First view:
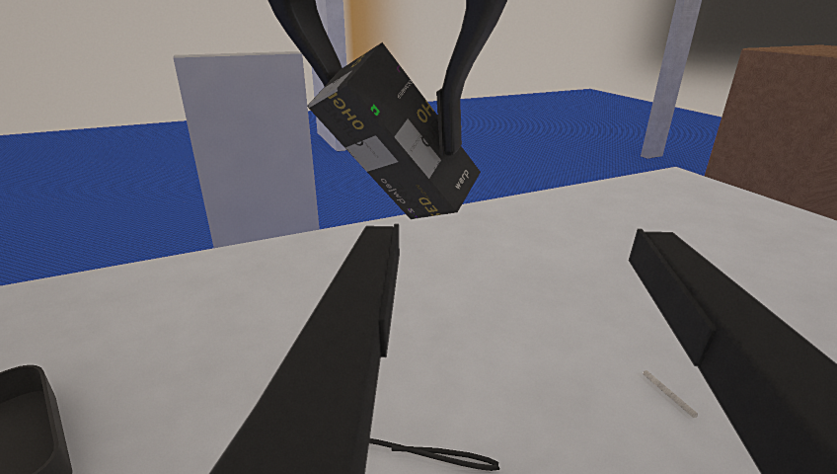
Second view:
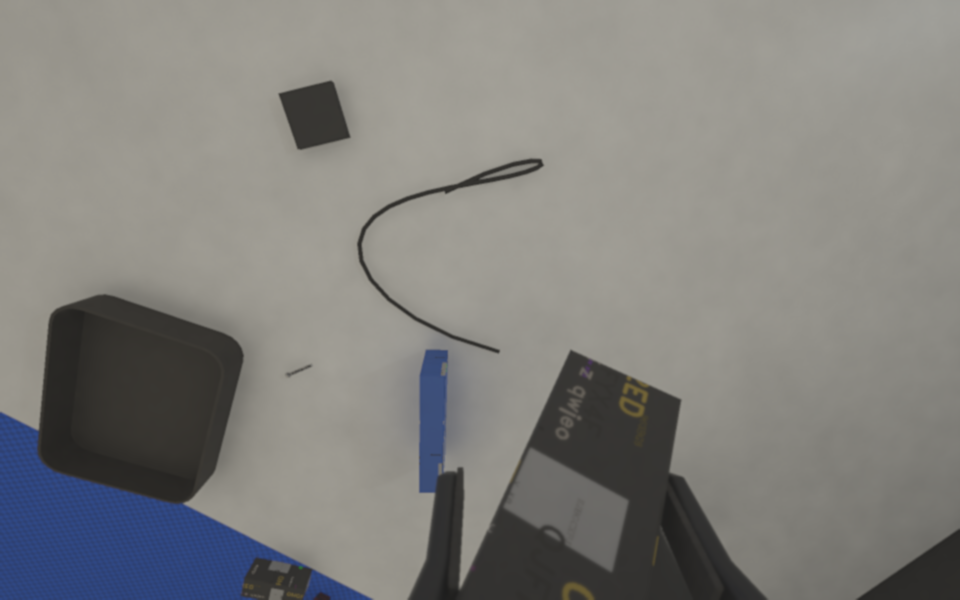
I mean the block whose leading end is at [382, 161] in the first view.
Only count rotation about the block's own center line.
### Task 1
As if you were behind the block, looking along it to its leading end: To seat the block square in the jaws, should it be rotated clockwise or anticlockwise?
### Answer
anticlockwise

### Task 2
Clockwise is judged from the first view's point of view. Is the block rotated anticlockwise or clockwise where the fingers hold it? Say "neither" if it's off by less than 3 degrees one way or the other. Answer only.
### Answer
anticlockwise

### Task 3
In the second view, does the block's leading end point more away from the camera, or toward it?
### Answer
away

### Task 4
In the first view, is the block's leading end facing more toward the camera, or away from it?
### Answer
toward

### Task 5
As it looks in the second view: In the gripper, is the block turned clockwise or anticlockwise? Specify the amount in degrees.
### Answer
clockwise, 27.5 degrees
